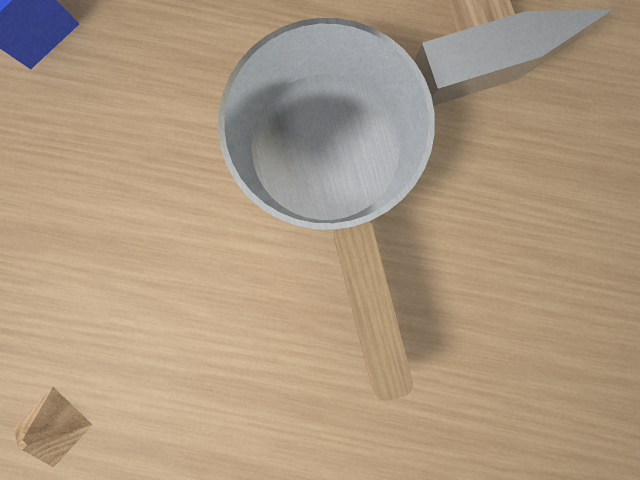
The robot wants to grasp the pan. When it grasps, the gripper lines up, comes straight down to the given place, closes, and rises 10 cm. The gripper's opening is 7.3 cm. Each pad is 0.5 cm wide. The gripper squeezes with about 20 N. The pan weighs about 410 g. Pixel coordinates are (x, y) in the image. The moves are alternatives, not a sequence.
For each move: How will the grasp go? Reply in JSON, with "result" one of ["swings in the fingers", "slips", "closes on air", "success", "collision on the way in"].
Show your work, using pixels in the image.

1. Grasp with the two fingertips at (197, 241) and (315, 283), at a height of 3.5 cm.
Way in: clear.
Between the pads: nothing. They close 2.4 cm to the side of it.
Answer: {"result": "closes on air"}

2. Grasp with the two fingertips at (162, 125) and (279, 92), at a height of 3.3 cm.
Way in: clear.
The fingers overlap it by 1.6 cm from their tips.
Width at the pads: 0.9 cm
Once gripped, the pads press on it about 30° from head-on.
Weight: about 410 g
Center of mass: (328, 149), 6.1 cm horizontally from the middle of where it's gripped
That's more twist than the pads can resist.
Answer: {"result": "swings in the fingers"}
